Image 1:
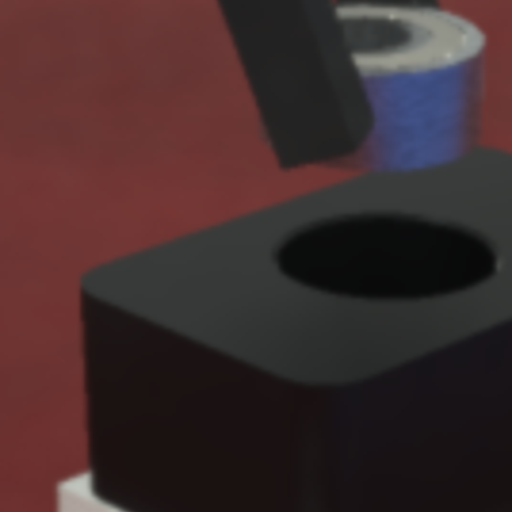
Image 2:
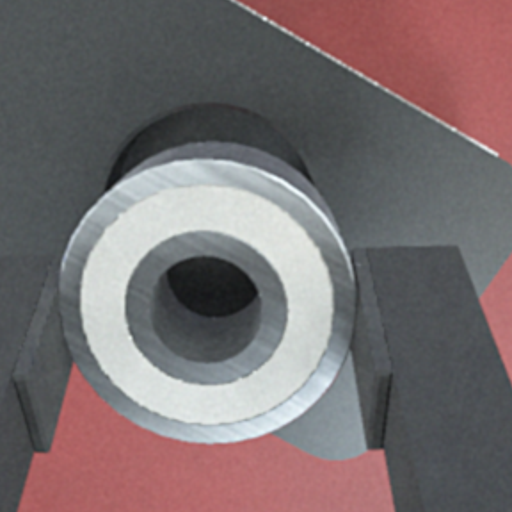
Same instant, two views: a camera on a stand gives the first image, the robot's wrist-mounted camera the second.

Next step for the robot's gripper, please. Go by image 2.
Move the held ball bearing 3 mm to the left and 3 mm toward the top of the picture. Then slide it straight in.
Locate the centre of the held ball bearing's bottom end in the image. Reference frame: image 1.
(369, 131)
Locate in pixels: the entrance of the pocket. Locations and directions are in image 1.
(387, 254)
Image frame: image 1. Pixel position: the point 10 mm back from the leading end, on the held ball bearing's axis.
(370, 77)
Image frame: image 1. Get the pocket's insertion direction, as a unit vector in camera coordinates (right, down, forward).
[-0.05, 0.87, 0.49]
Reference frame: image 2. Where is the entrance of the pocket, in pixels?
(208, 219)
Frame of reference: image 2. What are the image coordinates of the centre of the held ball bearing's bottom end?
(214, 271)
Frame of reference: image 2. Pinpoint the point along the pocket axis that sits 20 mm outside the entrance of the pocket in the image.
(199, 247)
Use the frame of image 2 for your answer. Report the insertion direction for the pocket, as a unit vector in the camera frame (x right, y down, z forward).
[0.07, -0.30, 0.95]
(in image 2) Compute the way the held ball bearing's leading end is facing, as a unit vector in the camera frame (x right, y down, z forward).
[0.07, -0.30, 0.95]
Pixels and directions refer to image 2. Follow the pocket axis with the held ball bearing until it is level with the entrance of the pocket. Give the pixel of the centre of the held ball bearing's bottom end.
(223, 233)
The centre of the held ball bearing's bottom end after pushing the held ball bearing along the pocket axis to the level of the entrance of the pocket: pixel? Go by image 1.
(369, 258)
